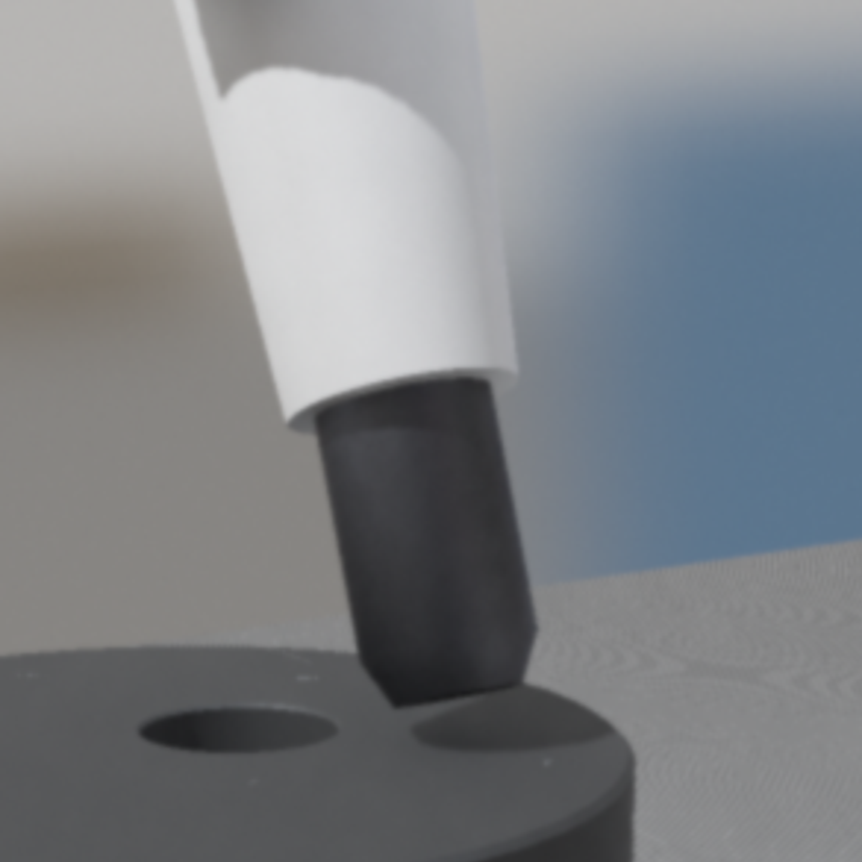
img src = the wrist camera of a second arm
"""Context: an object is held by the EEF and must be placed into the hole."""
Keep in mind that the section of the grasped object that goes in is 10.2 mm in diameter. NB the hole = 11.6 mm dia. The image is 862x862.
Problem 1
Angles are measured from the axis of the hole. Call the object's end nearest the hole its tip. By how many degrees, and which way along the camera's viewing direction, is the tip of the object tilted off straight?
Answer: 16° toward the camera
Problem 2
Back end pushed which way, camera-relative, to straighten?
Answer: Toward the camera.
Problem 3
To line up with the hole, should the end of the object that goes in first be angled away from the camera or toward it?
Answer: away
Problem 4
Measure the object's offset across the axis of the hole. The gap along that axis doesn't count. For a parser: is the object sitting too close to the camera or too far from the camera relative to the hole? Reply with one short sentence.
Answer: It is too close to the camera.
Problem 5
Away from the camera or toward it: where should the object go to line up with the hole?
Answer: Away from it
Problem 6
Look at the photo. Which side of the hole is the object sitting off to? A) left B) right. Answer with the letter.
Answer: B
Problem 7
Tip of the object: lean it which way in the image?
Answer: Left
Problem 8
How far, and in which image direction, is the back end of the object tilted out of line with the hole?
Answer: 10° to the left
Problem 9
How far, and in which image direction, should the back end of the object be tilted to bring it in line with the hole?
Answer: 10° to the right
